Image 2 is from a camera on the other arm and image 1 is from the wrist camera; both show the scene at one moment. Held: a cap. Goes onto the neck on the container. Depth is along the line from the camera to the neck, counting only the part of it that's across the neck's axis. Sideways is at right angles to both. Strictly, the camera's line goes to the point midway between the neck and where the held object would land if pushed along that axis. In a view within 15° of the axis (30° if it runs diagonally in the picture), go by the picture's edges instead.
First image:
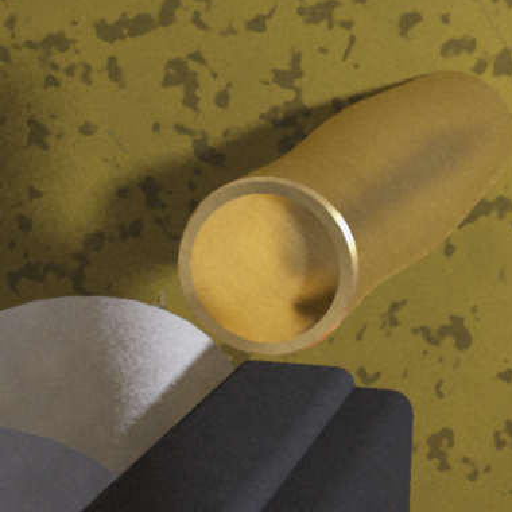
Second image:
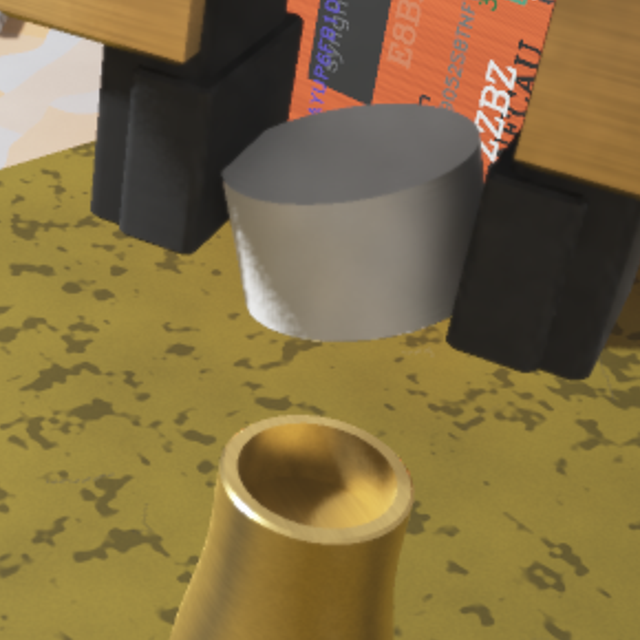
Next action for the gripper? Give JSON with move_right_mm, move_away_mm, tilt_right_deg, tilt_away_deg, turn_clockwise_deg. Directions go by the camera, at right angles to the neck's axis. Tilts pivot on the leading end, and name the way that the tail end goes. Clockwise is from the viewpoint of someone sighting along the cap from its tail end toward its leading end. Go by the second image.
{"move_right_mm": -1.3, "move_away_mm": -3.8, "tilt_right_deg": 17, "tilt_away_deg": -4, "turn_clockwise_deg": 0}
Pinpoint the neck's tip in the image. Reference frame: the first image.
(265, 268)
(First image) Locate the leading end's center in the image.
(69, 451)
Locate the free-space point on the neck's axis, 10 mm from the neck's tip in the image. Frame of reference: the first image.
(207, 309)
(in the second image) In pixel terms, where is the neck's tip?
(316, 473)
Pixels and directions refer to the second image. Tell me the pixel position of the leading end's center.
(366, 282)
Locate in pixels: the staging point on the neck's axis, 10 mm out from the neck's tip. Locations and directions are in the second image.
(329, 409)
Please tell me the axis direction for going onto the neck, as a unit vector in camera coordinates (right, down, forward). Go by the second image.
[-0.06, 0.83, 0.56]
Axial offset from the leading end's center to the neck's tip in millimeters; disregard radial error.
26 mm
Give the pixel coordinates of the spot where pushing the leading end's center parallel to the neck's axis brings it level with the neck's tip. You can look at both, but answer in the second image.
(331, 456)
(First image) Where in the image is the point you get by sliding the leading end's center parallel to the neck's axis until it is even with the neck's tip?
(261, 298)
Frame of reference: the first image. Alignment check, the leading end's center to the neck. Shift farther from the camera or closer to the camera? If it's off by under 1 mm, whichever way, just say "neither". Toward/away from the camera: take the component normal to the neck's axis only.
Closer
